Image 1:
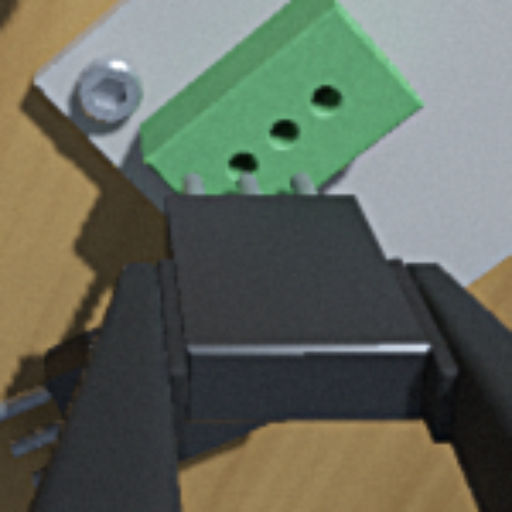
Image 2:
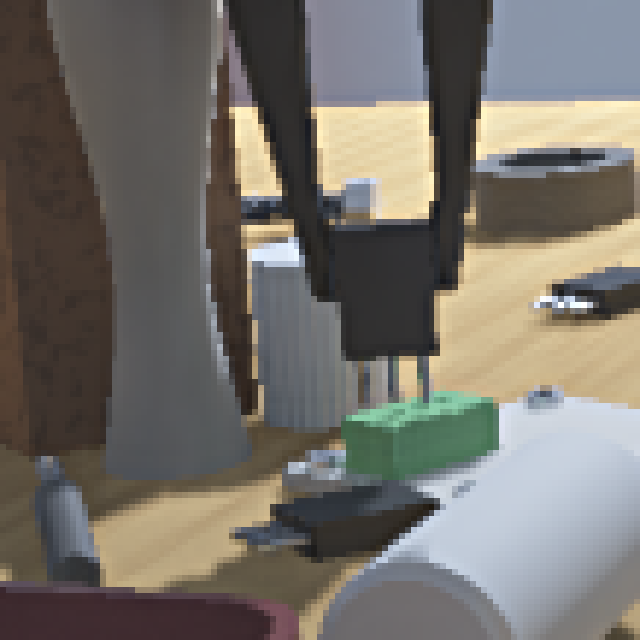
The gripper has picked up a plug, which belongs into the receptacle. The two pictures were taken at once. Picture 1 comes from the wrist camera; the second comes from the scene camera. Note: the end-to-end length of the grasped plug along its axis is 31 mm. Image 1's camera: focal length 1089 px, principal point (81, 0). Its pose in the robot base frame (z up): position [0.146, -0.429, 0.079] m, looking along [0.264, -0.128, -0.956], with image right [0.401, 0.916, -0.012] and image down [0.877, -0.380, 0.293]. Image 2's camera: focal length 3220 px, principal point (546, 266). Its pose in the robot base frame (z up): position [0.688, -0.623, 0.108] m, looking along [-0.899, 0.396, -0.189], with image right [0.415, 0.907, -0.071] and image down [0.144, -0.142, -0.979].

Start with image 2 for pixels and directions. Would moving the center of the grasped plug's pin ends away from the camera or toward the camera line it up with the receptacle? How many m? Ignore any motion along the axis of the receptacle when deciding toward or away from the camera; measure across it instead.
Away, 0.0038 m

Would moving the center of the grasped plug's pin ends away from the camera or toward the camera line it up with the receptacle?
Away

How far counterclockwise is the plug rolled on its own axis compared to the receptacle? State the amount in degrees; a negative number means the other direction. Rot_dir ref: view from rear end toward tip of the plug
-42

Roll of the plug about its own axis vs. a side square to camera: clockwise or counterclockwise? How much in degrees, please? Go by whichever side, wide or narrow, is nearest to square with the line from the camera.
Can't tell exactly from this view: somewhere between 35 degrees clockwise and 3 degrees counterclockwise. A closer look or another angle would help.

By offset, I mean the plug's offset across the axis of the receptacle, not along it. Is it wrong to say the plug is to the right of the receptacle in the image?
Yes

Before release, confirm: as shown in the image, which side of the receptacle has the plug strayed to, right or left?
Left
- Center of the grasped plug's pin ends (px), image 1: (246, 182)
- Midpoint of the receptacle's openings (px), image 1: (283, 134)
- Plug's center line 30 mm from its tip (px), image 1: (304, 382)
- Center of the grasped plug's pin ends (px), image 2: (395, 402)
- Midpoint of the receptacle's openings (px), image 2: (418, 407)
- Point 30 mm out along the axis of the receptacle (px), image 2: (404, 232)
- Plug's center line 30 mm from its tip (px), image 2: (381, 226)
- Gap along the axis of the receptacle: 0.0021 m
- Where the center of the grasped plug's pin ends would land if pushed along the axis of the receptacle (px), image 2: (396, 414)
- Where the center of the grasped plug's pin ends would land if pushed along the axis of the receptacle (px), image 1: (243, 172)
